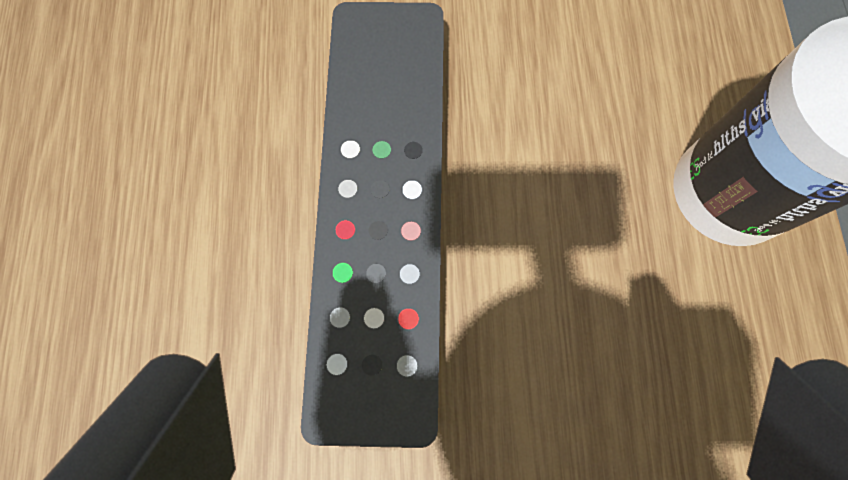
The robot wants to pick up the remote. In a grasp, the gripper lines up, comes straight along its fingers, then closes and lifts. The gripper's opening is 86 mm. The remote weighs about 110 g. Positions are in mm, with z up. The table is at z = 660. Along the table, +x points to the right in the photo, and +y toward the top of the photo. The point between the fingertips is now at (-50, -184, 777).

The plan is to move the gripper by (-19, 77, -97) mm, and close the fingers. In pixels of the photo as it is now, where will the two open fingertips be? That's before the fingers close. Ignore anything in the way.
(288, 185) and (521, 186)

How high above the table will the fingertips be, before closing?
20 mm

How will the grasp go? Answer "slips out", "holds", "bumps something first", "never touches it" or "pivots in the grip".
holds

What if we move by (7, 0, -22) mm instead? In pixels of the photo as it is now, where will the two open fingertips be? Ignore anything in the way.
(303, 407) and (732, 411)
